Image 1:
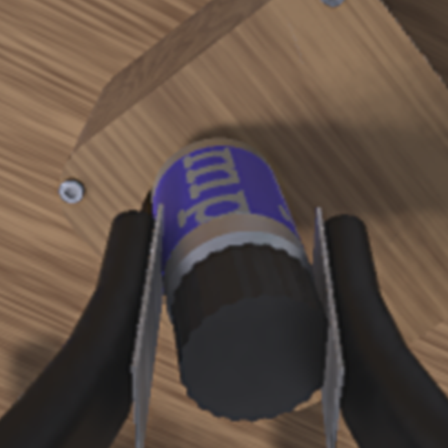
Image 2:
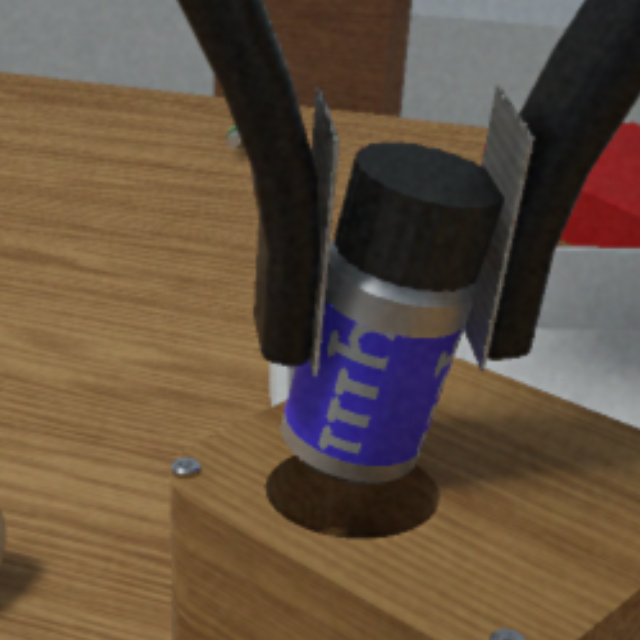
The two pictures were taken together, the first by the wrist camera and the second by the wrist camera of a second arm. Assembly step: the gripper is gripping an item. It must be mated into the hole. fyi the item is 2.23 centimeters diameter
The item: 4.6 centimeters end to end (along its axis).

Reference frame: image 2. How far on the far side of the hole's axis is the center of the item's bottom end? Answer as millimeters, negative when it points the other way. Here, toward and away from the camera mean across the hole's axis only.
8.9
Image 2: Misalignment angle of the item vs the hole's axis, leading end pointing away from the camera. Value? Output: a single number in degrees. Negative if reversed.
2
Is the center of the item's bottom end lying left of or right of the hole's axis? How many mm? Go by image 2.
Left, 1.5 mm
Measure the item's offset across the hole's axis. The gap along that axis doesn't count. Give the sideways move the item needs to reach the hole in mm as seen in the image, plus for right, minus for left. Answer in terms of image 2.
+1.5 mm
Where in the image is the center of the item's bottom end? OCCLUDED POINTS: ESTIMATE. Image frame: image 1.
(212, 188)
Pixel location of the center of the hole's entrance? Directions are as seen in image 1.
(210, 227)
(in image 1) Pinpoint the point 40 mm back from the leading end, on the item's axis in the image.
(251, 333)
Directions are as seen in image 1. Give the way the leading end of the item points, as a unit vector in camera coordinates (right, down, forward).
[-0.16, -0.39, 0.91]
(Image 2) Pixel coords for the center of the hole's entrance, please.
(352, 490)
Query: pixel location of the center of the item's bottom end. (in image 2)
(346, 450)
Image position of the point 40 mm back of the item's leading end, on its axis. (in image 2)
(419, 212)
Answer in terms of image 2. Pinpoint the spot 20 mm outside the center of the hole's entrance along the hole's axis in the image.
(363, 372)
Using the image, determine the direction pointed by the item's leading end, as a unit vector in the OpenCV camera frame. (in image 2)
[-0.18, 0.75, 0.64]
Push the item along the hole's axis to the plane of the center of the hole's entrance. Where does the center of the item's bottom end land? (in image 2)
(345, 460)
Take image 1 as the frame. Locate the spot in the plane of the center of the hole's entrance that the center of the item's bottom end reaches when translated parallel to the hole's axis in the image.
(213, 183)
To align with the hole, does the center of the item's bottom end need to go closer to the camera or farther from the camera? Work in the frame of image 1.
Farther
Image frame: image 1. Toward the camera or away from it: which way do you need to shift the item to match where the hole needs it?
Away
